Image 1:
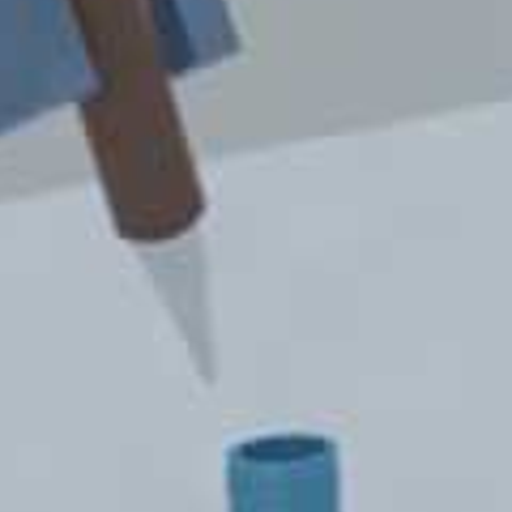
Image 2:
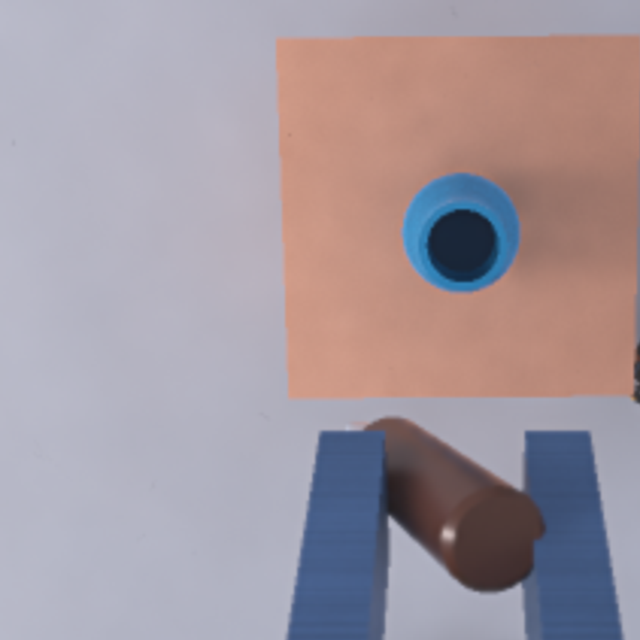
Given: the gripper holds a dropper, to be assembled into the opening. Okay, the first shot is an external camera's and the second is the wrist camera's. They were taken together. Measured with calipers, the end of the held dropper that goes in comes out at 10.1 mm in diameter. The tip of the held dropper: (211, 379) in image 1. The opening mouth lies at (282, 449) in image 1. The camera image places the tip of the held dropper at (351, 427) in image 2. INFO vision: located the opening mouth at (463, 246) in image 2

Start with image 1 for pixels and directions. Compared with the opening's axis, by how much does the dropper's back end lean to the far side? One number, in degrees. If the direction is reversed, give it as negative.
-13.4
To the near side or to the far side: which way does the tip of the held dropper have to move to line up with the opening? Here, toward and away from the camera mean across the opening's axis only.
near side
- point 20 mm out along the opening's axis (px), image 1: (274, 295)
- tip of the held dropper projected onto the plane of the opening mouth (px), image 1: (211, 383)
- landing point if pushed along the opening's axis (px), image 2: (351, 426)
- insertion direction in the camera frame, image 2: [0.00, -0.20, 0.98]
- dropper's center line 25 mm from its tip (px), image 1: (161, 218)
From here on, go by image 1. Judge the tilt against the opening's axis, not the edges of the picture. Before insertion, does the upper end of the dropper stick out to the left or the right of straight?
left
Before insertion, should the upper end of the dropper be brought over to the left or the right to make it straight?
right
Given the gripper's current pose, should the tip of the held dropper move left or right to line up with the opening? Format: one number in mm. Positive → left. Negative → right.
-8.7
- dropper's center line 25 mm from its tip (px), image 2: (390, 458)
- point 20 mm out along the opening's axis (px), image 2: (463, 253)
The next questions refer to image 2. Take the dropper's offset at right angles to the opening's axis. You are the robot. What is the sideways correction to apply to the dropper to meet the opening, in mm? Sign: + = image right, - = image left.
+18.6 mm
